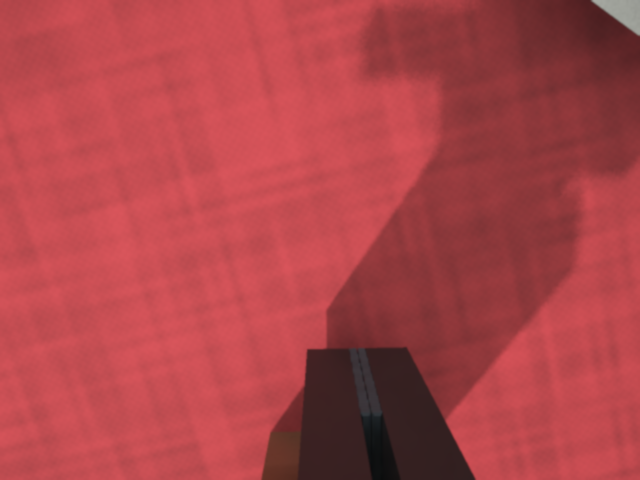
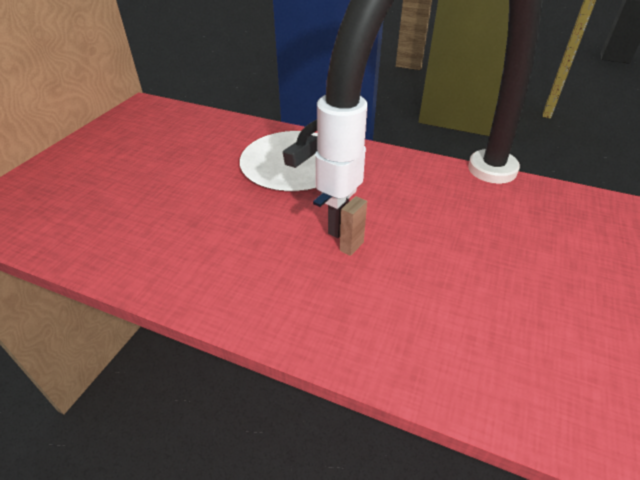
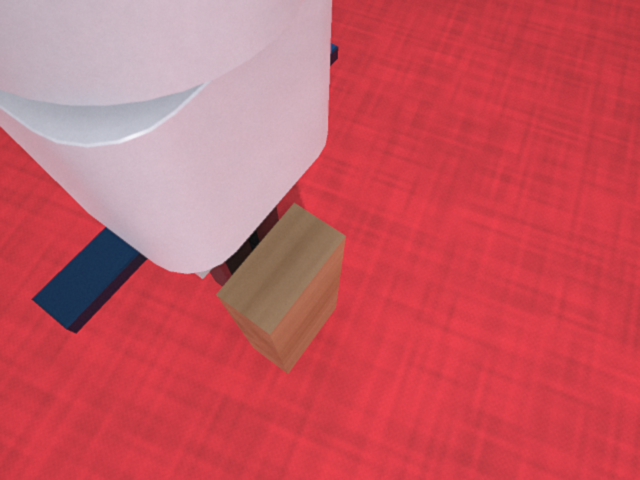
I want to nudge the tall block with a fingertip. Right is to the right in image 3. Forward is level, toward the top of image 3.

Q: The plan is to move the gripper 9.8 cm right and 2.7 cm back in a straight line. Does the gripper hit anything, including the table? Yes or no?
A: Yes
